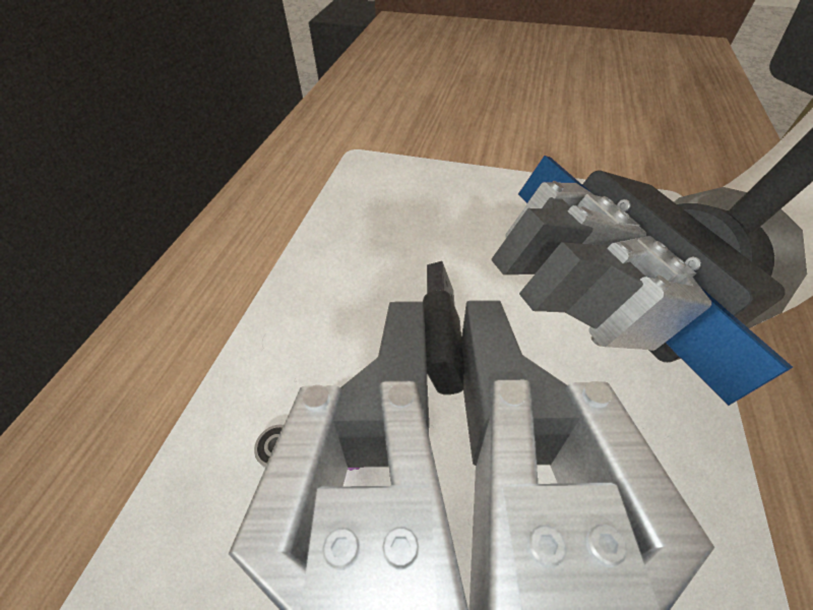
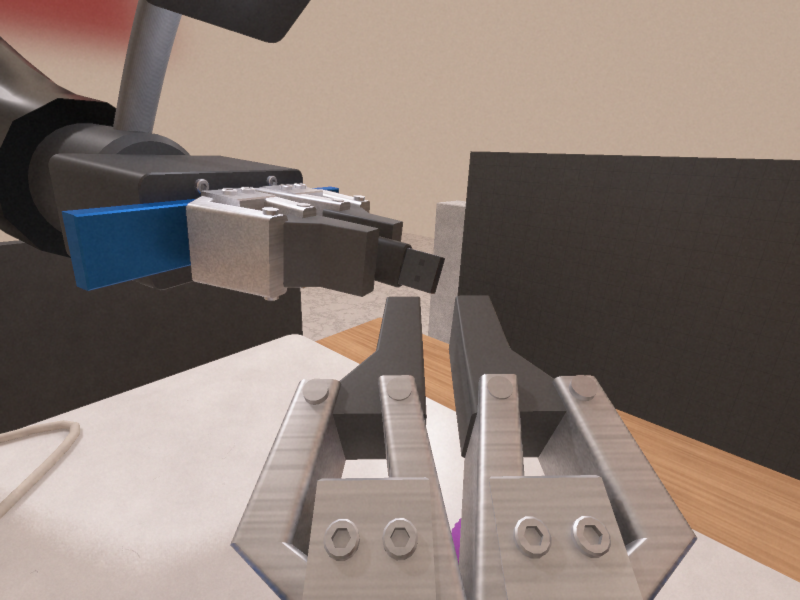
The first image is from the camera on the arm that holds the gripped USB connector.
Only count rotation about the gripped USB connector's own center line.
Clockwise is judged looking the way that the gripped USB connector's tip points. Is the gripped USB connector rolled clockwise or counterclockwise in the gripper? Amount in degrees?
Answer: 19° counterclockwise
